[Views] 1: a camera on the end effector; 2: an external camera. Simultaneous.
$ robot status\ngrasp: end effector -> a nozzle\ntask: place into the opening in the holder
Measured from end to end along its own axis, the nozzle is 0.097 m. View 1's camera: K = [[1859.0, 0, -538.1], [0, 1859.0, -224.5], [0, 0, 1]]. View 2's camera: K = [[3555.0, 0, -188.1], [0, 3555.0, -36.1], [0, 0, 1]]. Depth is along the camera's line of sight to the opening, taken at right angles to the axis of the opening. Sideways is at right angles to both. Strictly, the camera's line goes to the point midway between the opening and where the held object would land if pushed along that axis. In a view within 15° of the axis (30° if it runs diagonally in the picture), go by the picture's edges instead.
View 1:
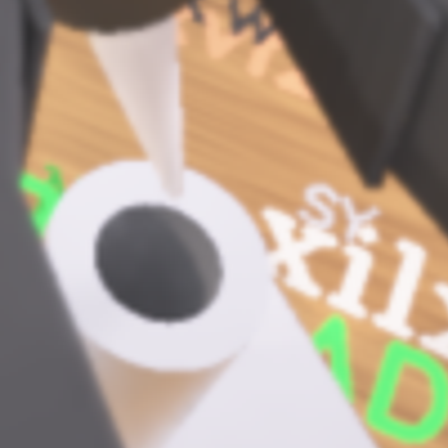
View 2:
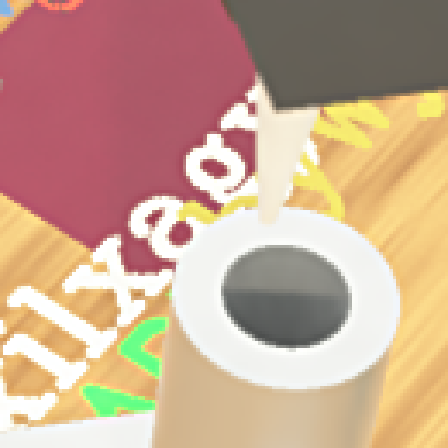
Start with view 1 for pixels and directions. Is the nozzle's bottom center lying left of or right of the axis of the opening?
left
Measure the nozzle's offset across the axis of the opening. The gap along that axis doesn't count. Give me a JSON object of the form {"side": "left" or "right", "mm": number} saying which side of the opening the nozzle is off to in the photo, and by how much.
{"side": "left", "mm": 1.9}
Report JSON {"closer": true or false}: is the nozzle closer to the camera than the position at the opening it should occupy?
{"closer": false}
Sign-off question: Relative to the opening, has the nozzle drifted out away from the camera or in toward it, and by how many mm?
Out away from the camera, 2.2 mm
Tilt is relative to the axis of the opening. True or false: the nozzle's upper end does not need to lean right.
false
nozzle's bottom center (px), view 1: (174, 190)
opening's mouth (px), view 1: (157, 262)
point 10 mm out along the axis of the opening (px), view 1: (179, 225)
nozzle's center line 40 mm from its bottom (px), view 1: (125, 4)
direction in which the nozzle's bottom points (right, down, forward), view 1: [0.39, 0.53, 0.76]
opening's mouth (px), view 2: (286, 295)
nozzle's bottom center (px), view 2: (267, 217)
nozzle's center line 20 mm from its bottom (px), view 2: (283, 129)
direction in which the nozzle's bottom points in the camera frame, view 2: [0.05, 0.43, 0.90]
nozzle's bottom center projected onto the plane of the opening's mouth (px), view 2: (254, 292)
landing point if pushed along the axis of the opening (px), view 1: (150, 233)
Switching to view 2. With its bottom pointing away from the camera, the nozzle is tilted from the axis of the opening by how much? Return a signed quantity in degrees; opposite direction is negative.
17
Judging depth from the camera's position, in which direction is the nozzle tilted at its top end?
Toward the camera's position
